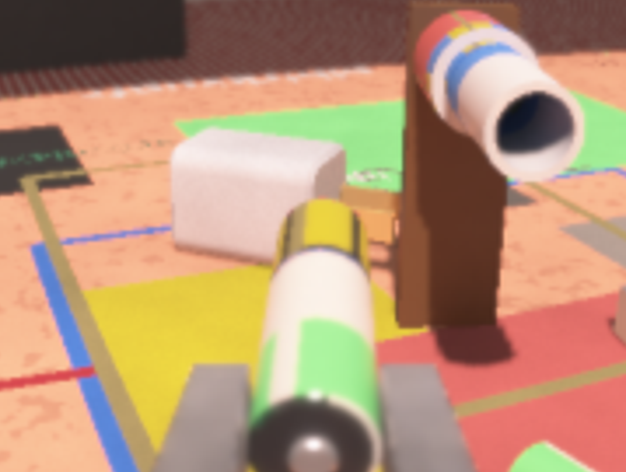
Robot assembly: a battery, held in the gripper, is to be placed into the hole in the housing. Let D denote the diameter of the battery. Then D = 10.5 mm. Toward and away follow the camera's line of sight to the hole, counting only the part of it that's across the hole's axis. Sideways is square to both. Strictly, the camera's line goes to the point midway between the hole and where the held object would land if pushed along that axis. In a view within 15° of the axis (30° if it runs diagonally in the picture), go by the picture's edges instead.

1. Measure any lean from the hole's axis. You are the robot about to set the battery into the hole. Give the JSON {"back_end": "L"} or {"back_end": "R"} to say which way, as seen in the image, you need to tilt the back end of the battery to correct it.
{"back_end": "R"}

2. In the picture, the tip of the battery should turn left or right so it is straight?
left

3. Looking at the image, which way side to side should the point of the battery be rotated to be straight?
Left

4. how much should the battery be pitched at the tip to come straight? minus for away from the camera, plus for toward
+3°

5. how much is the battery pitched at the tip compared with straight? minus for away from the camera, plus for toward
-3°

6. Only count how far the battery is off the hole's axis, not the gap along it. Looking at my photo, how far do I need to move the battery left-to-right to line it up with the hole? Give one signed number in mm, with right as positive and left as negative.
+29.6 mm
